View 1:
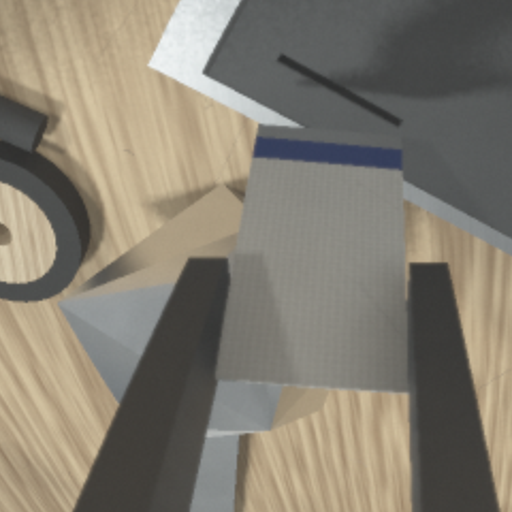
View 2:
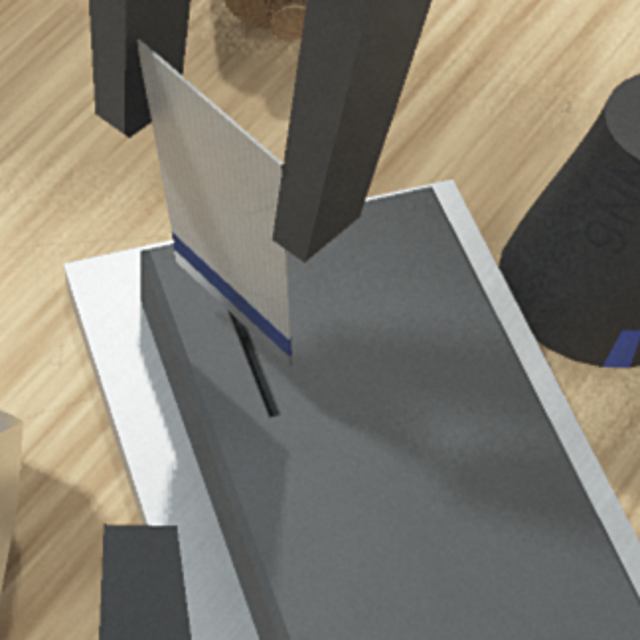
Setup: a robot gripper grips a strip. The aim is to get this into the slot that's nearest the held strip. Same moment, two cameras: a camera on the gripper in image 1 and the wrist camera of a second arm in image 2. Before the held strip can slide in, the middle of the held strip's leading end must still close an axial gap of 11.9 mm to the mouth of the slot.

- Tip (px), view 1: (329, 131)
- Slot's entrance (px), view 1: (341, 91)
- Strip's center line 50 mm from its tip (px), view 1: (315, 337)
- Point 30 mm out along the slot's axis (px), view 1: (333, 164)
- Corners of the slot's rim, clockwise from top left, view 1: (281, 54), (403, 121), (398, 127), (277, 61)
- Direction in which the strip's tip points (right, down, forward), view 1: [0.00, -0.73, 0.69]
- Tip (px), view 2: (233, 312)
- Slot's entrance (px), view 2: (248, 347)
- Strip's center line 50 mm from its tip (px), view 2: (212, 140)
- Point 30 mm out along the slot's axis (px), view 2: (261, 239)
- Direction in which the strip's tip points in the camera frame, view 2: [0.12, 0.38, 0.92]
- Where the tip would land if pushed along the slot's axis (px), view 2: (229, 352)
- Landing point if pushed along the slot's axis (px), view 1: (333, 104)
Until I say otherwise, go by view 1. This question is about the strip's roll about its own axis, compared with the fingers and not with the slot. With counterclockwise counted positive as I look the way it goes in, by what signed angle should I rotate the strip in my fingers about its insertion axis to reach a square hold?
6°
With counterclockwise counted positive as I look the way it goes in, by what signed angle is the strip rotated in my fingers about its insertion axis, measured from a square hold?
-6°
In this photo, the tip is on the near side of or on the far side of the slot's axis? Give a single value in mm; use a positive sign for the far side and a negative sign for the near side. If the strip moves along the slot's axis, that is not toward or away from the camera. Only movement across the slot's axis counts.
3.4
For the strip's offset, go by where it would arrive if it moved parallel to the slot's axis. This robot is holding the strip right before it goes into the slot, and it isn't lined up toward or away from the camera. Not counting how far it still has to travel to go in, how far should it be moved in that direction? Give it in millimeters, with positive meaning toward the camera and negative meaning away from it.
+3.4 mm
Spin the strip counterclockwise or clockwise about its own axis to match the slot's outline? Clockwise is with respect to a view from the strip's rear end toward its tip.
Clockwise
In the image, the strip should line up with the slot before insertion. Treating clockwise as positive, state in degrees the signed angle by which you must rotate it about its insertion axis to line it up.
+25°
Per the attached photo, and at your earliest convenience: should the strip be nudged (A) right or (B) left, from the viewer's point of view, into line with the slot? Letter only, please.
A
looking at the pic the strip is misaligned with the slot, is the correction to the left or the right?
to the right
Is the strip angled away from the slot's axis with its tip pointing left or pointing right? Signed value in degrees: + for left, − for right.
2
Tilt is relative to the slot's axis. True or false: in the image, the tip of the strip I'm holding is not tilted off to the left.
False
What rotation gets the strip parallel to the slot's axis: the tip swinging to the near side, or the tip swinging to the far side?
Far side
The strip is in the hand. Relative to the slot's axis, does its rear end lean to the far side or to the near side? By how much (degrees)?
Far side, 10°
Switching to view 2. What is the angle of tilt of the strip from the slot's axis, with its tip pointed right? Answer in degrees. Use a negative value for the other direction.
6
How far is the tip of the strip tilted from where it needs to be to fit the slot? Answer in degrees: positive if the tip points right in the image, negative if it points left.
+6°
